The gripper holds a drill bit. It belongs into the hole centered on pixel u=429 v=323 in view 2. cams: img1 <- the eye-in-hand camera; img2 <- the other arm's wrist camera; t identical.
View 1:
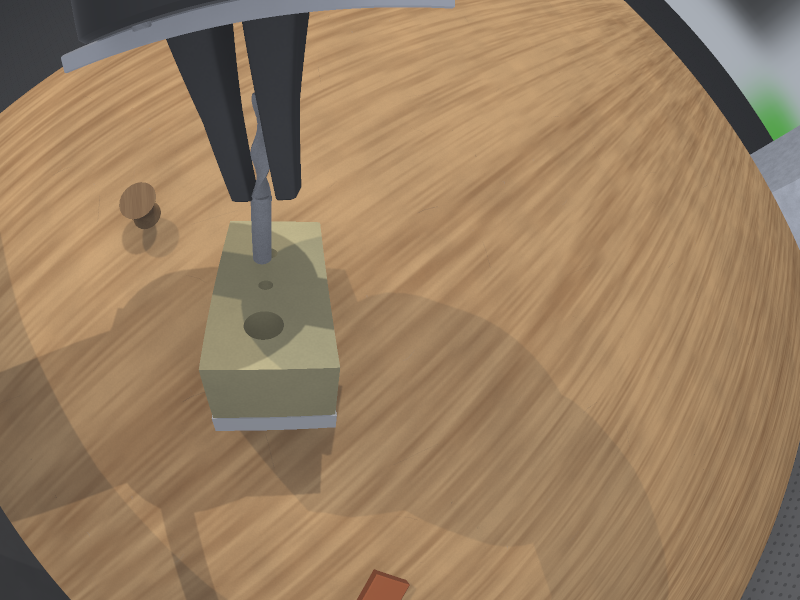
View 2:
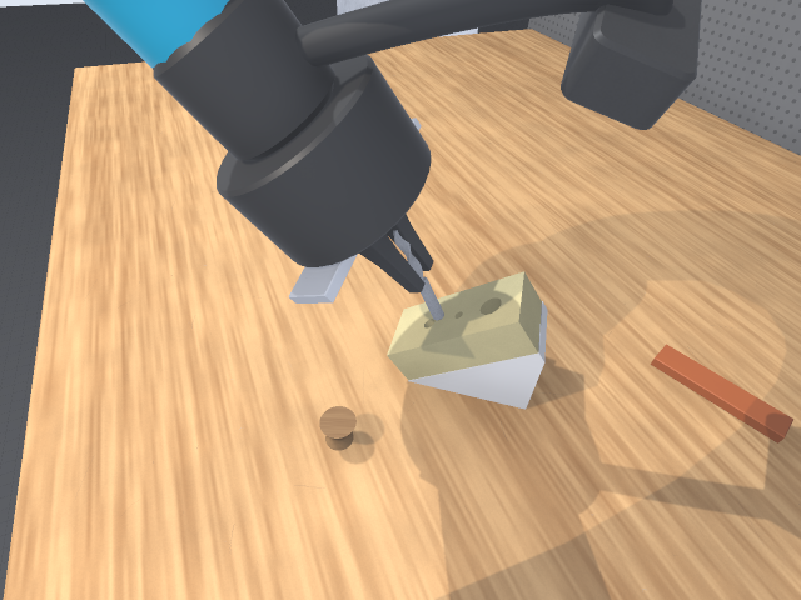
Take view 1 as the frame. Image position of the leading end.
[262, 259]
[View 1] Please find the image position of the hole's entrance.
[268, 253]
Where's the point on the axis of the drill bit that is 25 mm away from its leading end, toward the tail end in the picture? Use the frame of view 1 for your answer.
[261, 204]
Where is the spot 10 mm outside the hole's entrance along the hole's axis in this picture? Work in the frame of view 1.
[267, 231]
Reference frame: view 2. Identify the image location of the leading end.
[439, 317]
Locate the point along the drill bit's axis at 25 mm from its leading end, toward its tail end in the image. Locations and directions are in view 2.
[423, 285]
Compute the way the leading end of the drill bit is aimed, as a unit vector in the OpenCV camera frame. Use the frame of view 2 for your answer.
[0.40, 0.73, 0.55]
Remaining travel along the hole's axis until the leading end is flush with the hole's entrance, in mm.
3.9 mm
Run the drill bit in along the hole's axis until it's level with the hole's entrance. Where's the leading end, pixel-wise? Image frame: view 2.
[442, 321]
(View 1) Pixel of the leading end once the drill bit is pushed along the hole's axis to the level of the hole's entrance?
[262, 267]
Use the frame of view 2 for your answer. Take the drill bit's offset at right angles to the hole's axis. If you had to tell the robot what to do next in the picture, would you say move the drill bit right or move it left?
I'd say move it left.
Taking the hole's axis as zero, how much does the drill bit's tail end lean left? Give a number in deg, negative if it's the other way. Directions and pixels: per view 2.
-8
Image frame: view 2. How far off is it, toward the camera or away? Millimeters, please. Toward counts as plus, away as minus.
+7.0 mm
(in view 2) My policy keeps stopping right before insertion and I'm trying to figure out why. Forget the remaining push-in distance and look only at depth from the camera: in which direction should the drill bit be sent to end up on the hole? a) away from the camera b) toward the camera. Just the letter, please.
a
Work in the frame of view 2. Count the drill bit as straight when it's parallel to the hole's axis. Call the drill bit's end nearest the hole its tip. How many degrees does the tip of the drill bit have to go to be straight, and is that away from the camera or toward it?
6°, toward the camera
